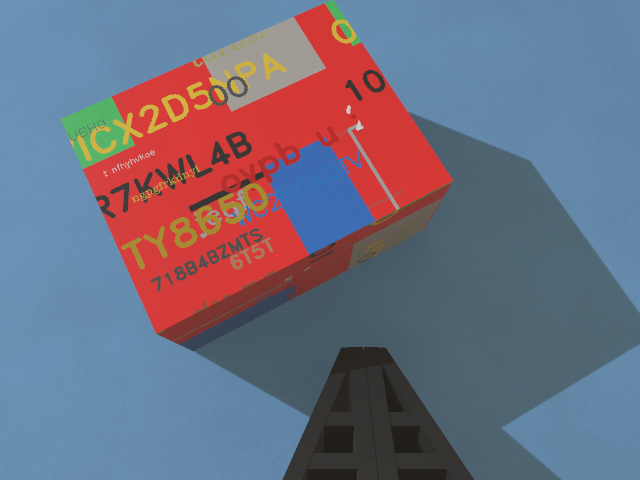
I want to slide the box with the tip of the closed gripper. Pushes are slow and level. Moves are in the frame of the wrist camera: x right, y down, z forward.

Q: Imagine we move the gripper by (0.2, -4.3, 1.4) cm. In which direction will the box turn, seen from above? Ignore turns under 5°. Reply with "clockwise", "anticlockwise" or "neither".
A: anticlockwise

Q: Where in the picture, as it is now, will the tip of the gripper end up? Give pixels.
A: (367, 181)
